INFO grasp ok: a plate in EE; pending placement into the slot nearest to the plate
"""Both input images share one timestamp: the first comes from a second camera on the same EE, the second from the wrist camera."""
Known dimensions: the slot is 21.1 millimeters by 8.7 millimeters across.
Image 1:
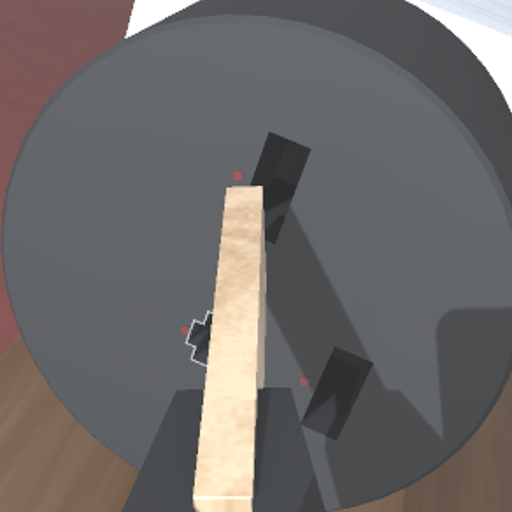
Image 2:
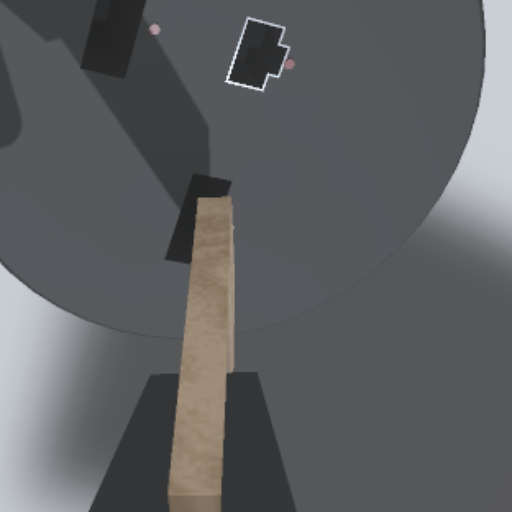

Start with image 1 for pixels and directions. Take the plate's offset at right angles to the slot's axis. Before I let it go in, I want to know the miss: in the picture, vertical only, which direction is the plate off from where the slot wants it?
Down
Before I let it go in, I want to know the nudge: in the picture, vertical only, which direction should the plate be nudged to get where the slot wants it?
Up
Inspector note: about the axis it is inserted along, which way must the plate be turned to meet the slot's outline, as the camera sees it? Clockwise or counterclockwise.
clockwise
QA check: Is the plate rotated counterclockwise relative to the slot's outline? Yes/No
Yes
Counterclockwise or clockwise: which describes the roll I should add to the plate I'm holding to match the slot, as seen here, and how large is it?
Clockwise, 21°.
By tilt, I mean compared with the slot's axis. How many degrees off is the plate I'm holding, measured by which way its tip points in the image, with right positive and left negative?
-13°
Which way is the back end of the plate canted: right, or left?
It's canted right.
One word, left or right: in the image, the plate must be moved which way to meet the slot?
right
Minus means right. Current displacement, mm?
1.1 mm
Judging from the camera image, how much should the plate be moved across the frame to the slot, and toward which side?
1.1 mm toward the right
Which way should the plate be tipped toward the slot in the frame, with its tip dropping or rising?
dropping
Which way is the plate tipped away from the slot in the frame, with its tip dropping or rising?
rising
